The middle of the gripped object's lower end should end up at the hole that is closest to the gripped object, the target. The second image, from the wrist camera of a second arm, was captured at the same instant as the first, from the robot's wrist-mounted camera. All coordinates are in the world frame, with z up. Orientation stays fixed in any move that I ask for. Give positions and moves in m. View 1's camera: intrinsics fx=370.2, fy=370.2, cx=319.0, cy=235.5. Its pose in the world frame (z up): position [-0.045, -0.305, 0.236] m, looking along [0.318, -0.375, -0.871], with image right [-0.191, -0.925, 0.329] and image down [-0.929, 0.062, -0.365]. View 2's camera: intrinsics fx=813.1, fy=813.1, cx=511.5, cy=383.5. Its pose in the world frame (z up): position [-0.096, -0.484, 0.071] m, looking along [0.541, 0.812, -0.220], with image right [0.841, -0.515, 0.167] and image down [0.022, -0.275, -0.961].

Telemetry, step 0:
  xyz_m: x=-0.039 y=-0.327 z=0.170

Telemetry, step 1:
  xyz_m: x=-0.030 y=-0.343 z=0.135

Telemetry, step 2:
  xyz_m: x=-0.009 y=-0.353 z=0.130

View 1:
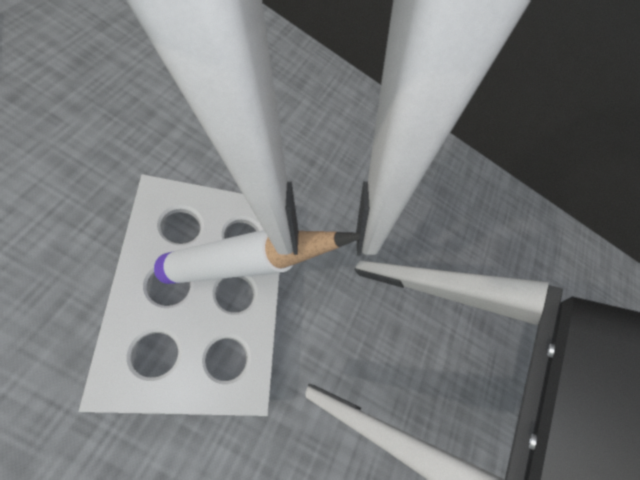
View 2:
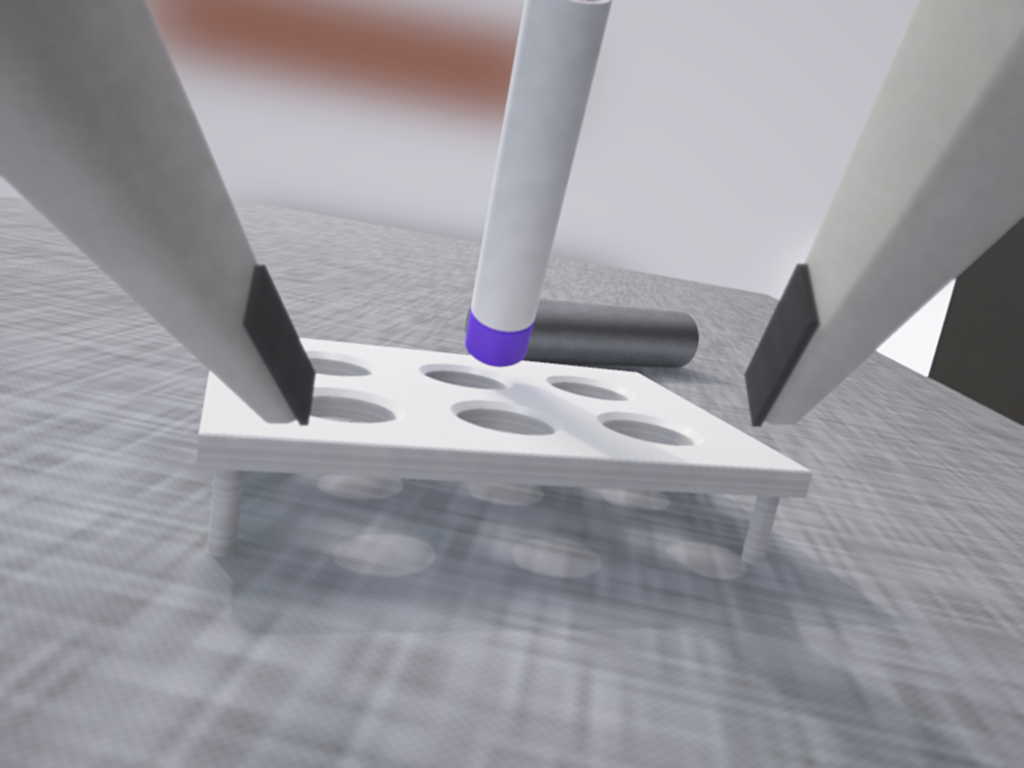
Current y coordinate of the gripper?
-0.353

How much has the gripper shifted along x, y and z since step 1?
x=0.021 y=-0.010 z=-0.005

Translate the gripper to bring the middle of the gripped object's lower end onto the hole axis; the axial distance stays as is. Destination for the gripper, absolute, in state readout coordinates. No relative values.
x=-0.016 y=-0.352 z=0.130
